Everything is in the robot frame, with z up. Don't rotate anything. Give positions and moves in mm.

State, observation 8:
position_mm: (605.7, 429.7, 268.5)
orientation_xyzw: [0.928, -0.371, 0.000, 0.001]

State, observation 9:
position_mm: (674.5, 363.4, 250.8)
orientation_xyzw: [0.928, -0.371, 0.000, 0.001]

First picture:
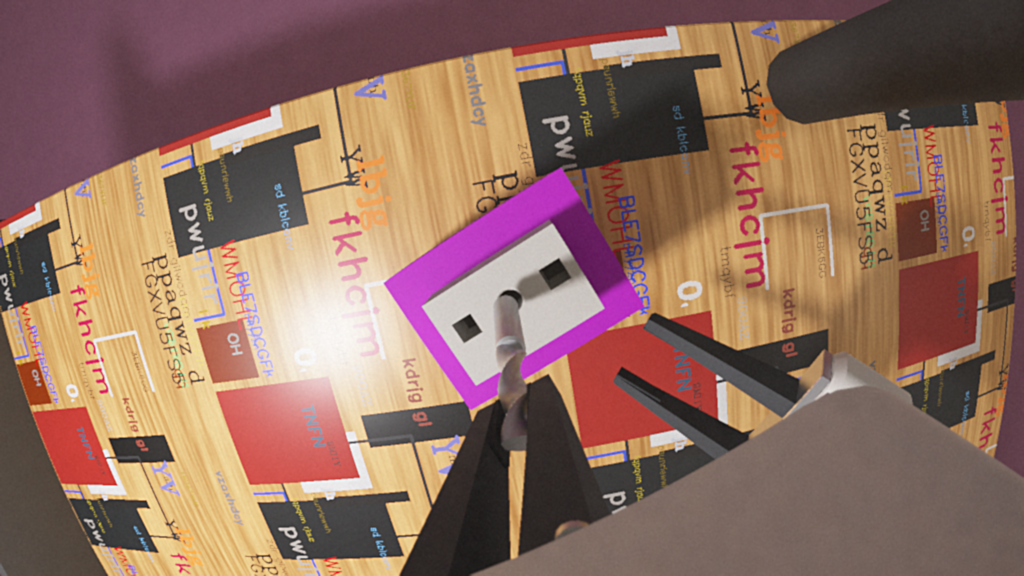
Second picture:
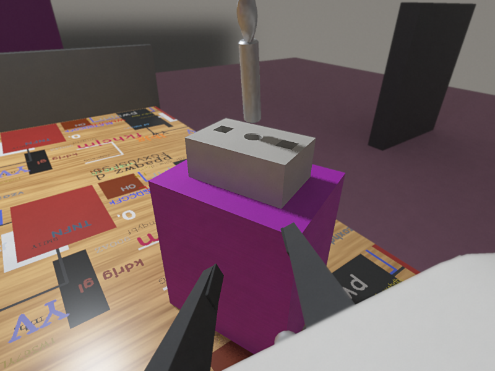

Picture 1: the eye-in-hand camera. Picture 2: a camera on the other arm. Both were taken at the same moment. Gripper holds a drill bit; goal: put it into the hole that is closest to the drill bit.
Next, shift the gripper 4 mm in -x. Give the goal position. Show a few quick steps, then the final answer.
Now at (674.5, 363.4, 250.8)
Move by (-4.0, 0.0, 0.0)
x: 674.5 - 4.0 = 670.5
y: 363.4 + 0.0 = 363.4
z: 250.8 + 0.0 = 250.8
So: (670.5, 363.4, 250.8)
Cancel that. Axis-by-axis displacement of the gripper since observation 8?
(68.8, -66.3, -17.7)
